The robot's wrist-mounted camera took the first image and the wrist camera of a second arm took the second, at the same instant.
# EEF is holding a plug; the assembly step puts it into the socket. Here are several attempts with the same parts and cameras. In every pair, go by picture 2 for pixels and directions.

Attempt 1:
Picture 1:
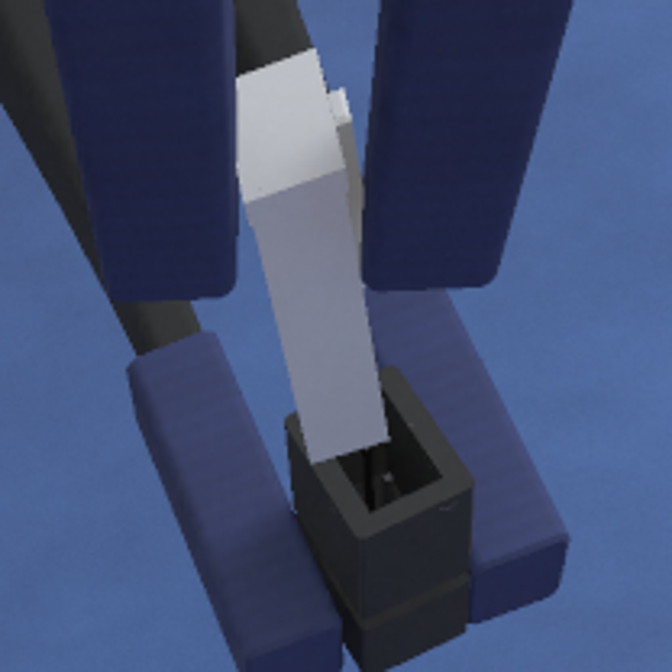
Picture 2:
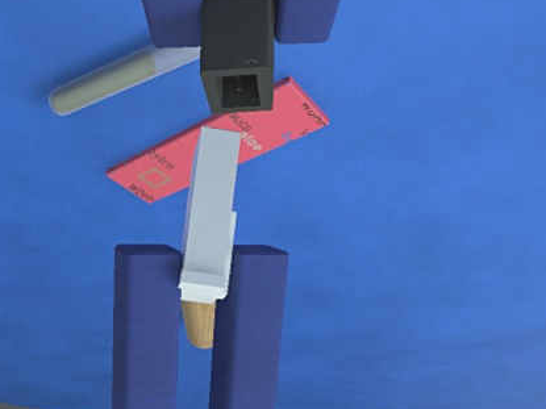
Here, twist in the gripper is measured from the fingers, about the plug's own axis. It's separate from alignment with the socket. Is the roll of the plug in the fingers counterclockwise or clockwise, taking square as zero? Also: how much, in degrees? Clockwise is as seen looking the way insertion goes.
counterclockwise, 10°
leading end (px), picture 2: [216, 143]
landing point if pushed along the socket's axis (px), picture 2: [217, 95]
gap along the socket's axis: 0.0087 m

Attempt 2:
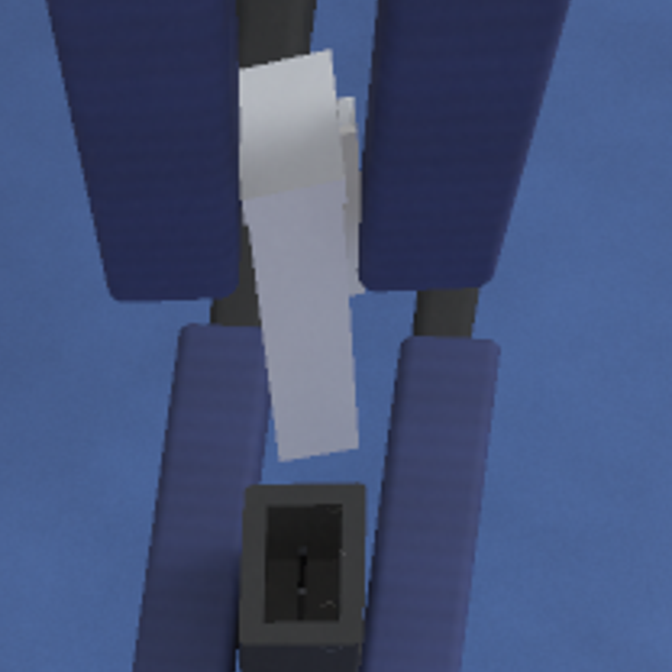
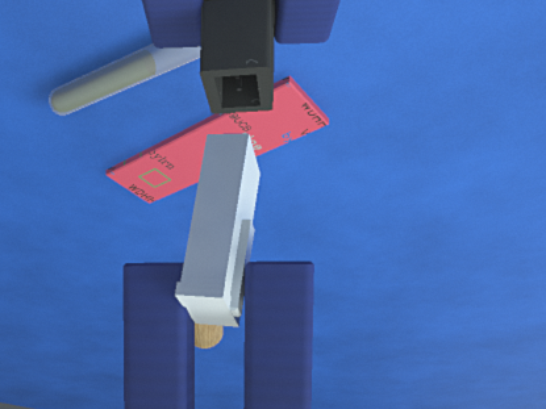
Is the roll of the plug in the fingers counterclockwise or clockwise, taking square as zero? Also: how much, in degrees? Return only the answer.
counterclockwise, 5°
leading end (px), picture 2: [234, 153]
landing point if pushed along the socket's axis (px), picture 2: [236, 70]
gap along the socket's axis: 0.0139 m

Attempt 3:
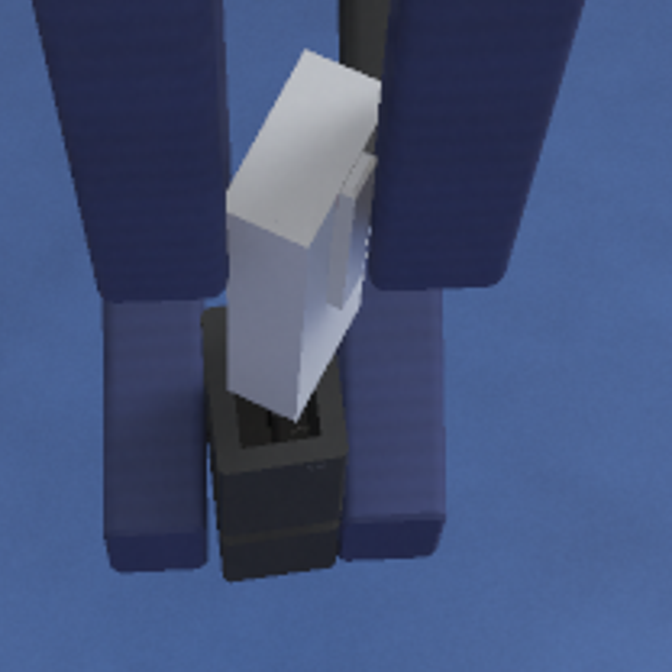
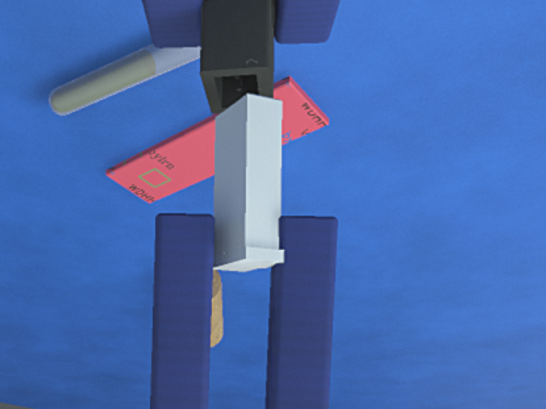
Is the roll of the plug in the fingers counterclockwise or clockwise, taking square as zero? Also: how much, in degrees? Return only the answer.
clockwise, 27°
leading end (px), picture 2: [247, 108]
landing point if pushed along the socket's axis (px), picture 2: [247, 89]
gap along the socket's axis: 0.0033 m

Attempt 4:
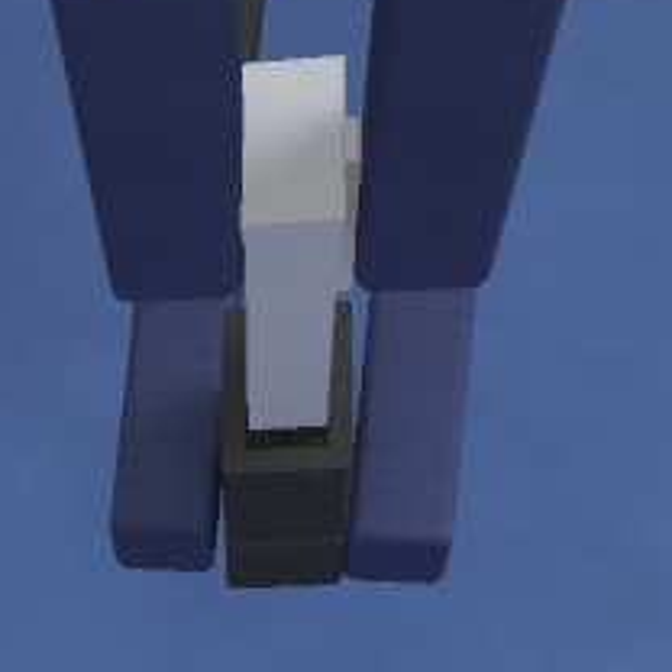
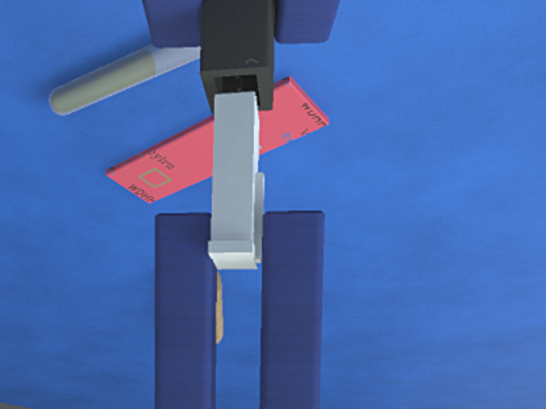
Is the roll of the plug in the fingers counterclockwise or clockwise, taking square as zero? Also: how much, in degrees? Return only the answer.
counterclockwise, 2°
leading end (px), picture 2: [237, 106]
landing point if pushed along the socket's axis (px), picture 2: [238, 92]
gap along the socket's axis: 0.0027 m

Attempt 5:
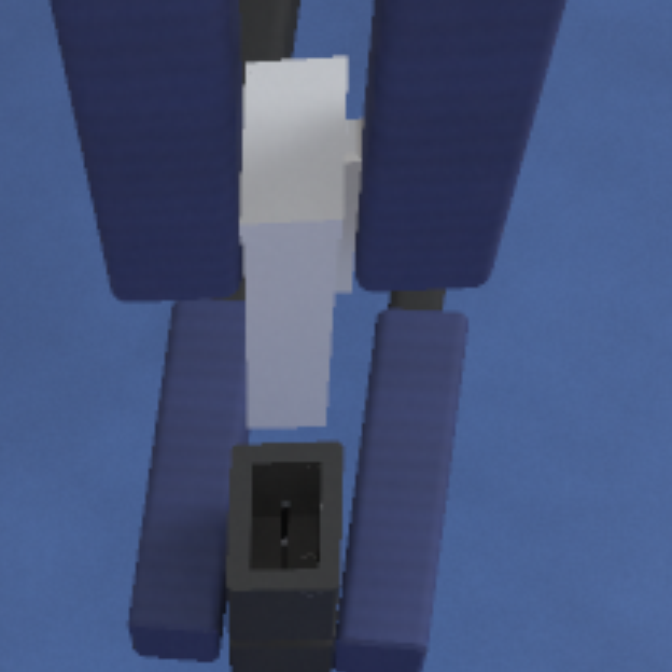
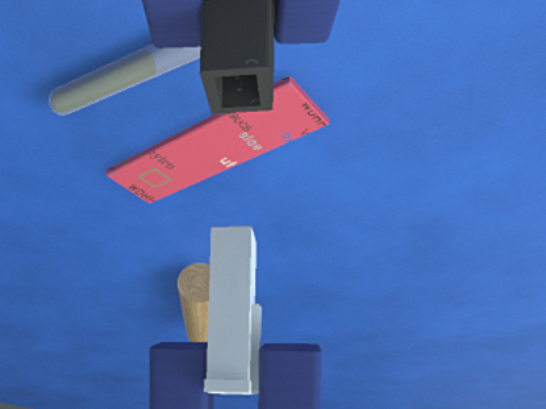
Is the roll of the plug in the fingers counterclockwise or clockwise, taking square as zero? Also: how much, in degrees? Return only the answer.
0°
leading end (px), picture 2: [234, 234]
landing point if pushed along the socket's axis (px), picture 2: [238, 92]
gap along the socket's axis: 0.0254 m

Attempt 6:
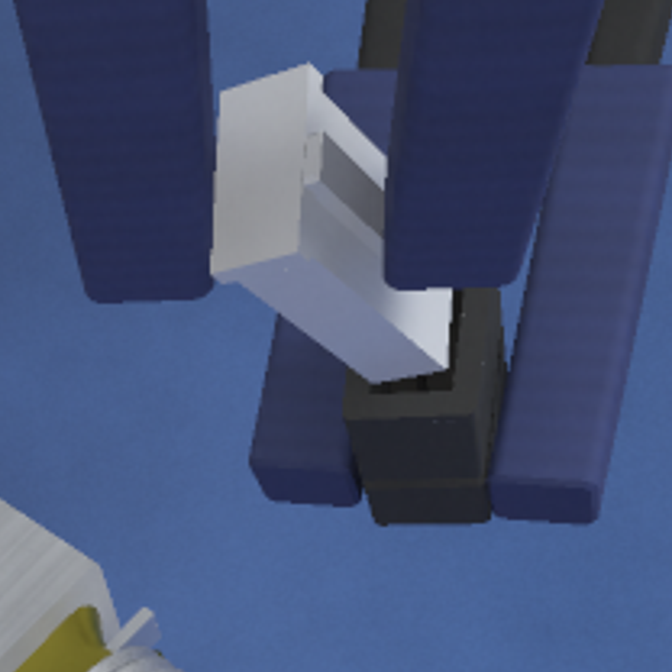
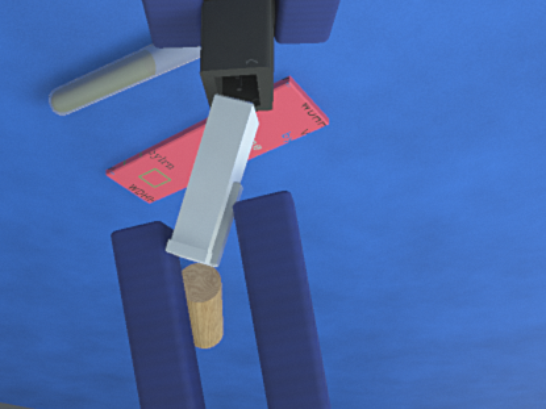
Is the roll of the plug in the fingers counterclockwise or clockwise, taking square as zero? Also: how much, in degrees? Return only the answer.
clockwise, 2°
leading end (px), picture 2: [238, 108]
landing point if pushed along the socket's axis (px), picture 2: [238, 92]
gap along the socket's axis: 0.0029 m
